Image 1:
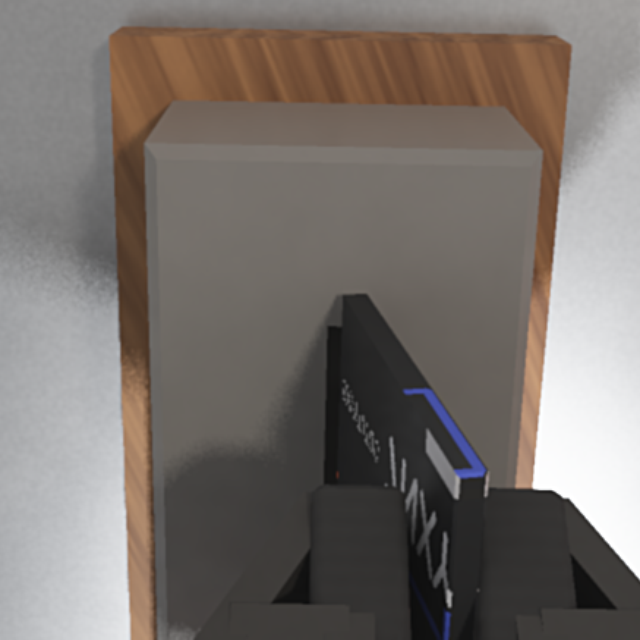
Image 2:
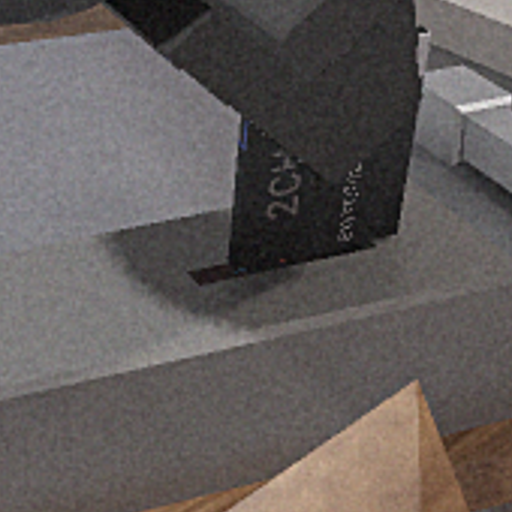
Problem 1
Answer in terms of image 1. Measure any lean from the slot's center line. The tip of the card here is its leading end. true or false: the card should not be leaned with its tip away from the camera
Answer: false
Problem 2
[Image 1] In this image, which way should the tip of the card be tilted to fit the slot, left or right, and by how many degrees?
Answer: Right, 11 degrees
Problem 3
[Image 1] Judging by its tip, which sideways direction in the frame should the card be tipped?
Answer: Right
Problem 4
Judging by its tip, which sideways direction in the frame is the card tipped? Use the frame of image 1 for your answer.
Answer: Left
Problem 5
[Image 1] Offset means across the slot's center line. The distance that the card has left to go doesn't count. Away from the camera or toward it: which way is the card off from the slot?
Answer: toward
